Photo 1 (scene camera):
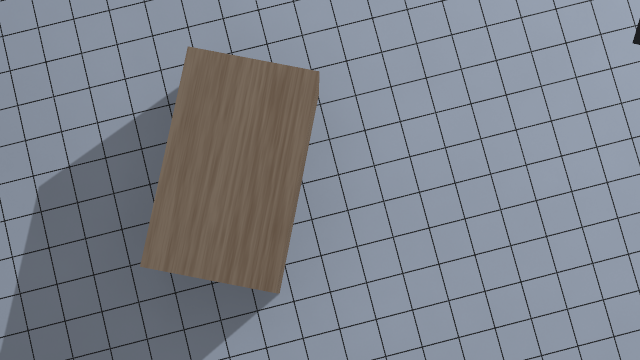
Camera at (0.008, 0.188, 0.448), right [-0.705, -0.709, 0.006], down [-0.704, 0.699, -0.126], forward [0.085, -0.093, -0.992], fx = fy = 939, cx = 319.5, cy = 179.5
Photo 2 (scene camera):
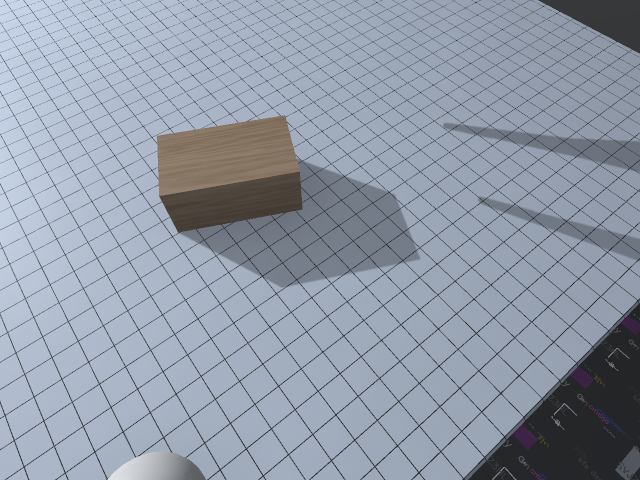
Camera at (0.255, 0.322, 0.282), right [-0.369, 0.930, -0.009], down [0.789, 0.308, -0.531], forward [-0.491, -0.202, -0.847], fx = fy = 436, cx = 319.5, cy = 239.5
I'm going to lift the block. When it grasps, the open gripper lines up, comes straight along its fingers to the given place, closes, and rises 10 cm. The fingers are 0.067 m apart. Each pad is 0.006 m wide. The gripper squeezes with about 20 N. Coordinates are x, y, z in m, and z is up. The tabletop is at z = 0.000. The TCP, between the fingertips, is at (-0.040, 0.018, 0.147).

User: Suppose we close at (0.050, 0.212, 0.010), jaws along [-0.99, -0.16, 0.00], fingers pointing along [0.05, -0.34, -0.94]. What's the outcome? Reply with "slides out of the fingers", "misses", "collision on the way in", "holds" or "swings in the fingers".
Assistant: slides out of the fingers
